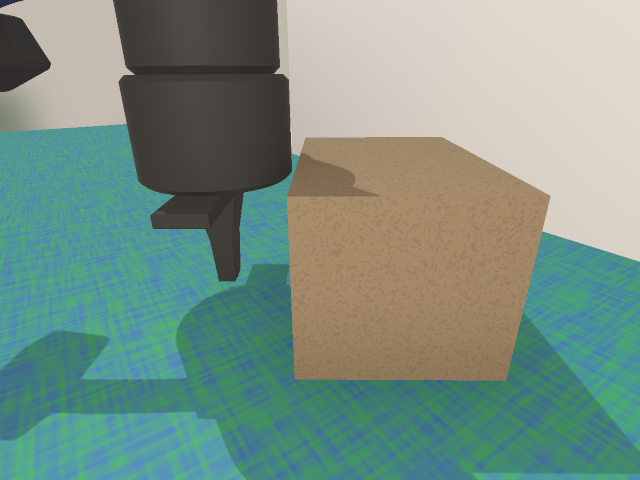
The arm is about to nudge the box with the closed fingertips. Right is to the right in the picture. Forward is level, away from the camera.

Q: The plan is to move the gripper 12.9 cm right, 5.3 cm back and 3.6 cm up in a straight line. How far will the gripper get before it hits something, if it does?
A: About 0.6 cm
